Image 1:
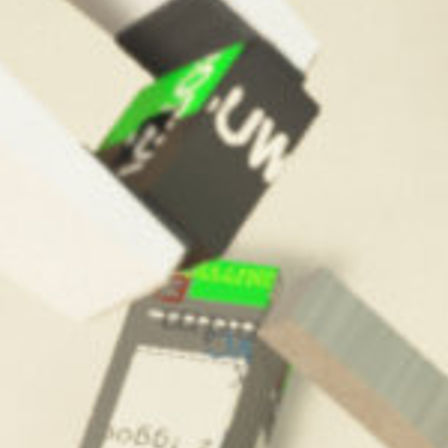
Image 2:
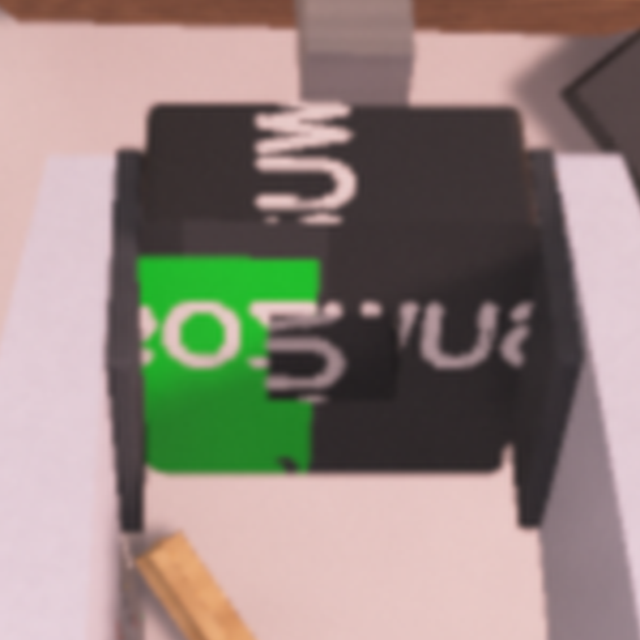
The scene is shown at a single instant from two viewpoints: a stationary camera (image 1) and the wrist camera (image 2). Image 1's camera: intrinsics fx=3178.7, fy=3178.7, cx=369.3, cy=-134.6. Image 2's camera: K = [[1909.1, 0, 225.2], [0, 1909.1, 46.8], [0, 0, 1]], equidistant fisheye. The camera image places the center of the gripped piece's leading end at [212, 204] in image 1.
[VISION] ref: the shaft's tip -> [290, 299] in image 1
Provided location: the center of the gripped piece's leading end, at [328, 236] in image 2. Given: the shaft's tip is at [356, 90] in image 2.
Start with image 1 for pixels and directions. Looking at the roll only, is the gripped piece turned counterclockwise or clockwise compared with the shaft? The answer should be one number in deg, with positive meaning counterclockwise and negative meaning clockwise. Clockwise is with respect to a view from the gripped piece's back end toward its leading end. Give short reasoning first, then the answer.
Across its leading end, its midline runs from [158, 282] to [264, 129]
Matched to the shaft, that would run from [156, 282] to [266, 129]
So it's rolled about 2° counterclockwise
So: 2
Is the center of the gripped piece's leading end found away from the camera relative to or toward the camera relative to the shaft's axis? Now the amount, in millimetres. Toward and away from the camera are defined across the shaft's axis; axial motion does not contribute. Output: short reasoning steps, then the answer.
Image 1: leading end at [212, 204], shaft at [290, 299]
Image 2: leading end at [328, 236], shaft at [356, 90]
Let g be the gap along the axis, d the offset away from image 1's camera, and s the offset downward in image 1
s ≈ -1.8 mm
In image 1 it looks 11.3 mm out along the axis: 0.97 g + 0.25 d = 11.3
In image 2 it looks -2.1 mm across the axis (right is positive): -0.61 d + 0.79 s = -2.1
Solving: g = 11.4 mm, d = 1.1 mm
So: Away, 1.1 mm
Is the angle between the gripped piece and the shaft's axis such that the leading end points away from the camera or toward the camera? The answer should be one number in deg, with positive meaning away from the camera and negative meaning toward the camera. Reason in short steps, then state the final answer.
If it were straight, the gripped piece would be seen about 77° from end-on
It's seen about 73° from end-on
Its back end leans 77 - 73 = 4° toward the camera, so its leading end points away from the camera
So: 4
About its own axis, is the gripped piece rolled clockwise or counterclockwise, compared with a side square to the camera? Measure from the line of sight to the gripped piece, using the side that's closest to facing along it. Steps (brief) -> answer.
Across its leading end, its midline runs from [158, 282] to [264, 129]
Square to the camera, that would run from [134, 280] to [290, 128]
So it's rolled about 33° counterclockwise
So: Counterclockwise
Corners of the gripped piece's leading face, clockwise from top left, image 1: [204, 153], [327, 105], [221, 260], [99, 302]
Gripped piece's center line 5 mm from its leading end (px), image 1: [177, 167]
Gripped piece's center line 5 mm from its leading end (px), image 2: [331, 299]
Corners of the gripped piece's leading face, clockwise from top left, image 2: [145, 98], [524, 101], [489, 355], [154, 354]
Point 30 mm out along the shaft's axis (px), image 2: [383, 517]
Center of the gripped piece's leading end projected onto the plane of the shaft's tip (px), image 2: [321, 91]
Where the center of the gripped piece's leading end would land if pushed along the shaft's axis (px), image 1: [300, 283]
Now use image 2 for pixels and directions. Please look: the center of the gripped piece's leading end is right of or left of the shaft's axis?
Left
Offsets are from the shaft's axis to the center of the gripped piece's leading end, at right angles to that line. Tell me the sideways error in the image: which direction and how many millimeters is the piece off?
Left, 2.1 mm
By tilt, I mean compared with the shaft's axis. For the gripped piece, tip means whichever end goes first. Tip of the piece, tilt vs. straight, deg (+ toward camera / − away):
-6°
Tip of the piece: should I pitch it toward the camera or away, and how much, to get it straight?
Toward, 6°
